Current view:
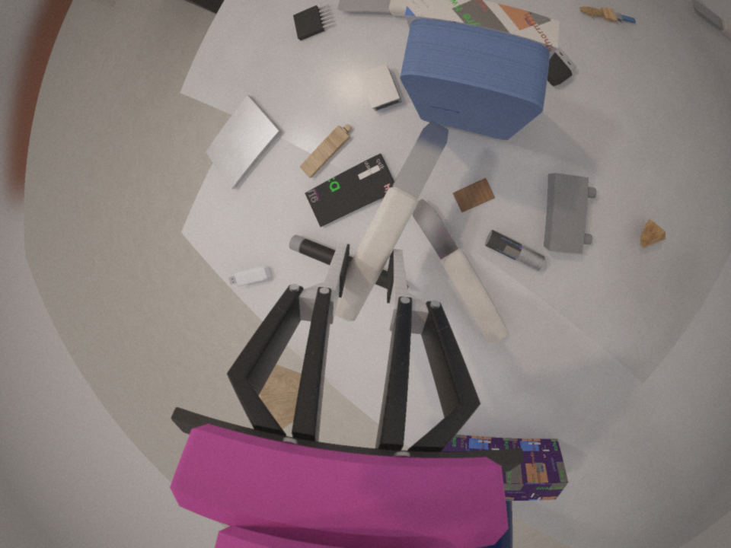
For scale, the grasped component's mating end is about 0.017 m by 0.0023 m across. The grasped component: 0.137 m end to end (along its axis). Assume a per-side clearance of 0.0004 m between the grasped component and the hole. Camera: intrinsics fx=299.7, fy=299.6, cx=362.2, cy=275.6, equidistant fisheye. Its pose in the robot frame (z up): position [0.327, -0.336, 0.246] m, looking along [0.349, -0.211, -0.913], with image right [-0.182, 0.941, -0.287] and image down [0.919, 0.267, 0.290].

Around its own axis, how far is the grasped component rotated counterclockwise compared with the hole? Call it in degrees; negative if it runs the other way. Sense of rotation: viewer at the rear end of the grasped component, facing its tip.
-16

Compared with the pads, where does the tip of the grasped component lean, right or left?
Right

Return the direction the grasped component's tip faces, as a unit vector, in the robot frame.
[-0.95, 0.24, -0.17]

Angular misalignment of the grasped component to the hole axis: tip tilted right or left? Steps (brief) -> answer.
Tip at (440, 125)
50 mm back along its center line: (404, 194)
If it were straight, that would be at (424, 201)
The difference has a component of 20.6 px left
At about 1.62 px/mm, that's 20.6 / 1.62 = 12.7 mm
Its rear end leans asin(12.7 / 50) = 15° that way, so its tip points right
So: Right

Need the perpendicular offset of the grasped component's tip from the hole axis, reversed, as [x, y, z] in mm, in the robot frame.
[0.0, 1.3, 5.1]

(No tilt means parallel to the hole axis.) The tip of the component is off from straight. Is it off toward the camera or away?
away

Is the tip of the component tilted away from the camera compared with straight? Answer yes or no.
yes

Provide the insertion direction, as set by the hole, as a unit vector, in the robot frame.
[-1.00, 0.00, 0.00]
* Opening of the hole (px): (444, 109)
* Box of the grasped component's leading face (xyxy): [431, 120, 448, 130]
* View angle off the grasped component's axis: 71 degrees
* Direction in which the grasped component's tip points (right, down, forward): [0.45, -0.86, -0.23]
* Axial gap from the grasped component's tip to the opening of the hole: 9.4 mm
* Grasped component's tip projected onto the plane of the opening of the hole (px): (443, 111)
